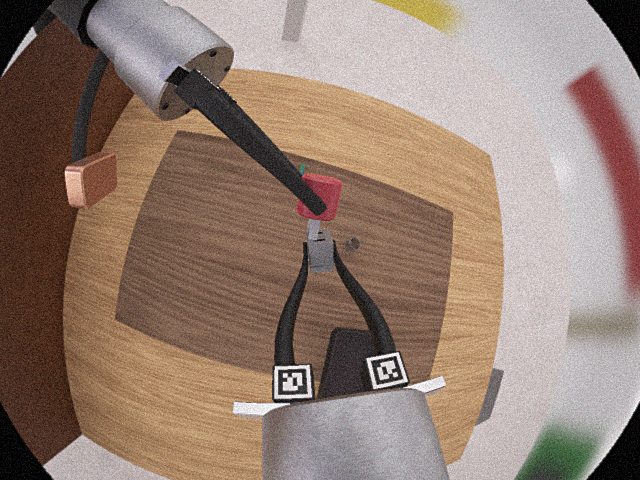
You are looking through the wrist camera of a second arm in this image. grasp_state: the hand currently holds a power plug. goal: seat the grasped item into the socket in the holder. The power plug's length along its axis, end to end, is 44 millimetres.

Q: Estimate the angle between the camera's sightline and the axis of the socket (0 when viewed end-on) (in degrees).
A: 65

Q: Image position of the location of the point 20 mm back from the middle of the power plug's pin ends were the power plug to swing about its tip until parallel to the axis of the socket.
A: (309, 210)

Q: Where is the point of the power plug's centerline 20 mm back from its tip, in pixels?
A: (316, 210)

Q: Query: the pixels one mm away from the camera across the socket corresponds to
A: 0.6

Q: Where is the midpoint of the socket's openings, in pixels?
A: (318, 236)

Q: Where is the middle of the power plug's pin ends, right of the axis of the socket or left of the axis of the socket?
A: Left

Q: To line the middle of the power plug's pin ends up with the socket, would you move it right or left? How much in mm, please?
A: 5.4 mm right

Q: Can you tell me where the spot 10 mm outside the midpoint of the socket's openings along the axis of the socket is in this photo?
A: (317, 223)

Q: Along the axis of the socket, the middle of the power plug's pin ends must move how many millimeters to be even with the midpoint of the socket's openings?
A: 0.9 mm

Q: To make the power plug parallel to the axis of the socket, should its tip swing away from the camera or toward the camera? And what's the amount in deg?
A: 2 degrees away

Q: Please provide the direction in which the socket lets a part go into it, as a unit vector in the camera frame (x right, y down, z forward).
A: [0.05, 0.90, 0.43]

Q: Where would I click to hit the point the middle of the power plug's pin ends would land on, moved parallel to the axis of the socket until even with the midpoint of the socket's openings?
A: (311, 237)

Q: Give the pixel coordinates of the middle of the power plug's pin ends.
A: (311, 236)

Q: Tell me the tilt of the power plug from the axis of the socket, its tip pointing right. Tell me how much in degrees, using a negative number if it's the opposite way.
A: -14
